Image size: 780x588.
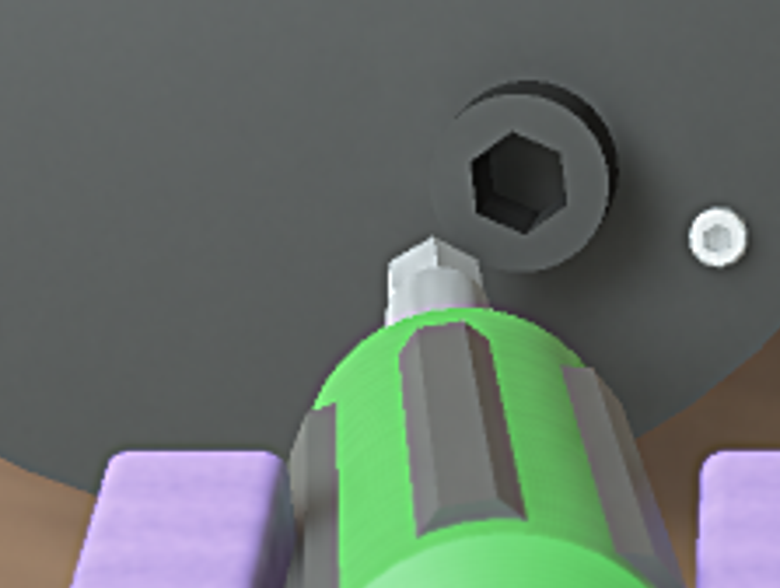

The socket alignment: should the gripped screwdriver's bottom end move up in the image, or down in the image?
Up
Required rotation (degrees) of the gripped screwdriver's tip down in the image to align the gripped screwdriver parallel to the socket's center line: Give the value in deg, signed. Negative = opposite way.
+1
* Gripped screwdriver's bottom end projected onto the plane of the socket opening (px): [438, 277]
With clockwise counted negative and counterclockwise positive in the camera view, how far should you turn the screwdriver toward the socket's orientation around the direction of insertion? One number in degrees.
+7°
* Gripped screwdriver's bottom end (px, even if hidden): [433, 284]
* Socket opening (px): [518, 183]
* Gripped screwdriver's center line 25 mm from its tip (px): [447, 374]
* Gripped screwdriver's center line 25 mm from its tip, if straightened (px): [366, 370]
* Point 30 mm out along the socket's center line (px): [449, 274]
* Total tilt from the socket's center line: 11°
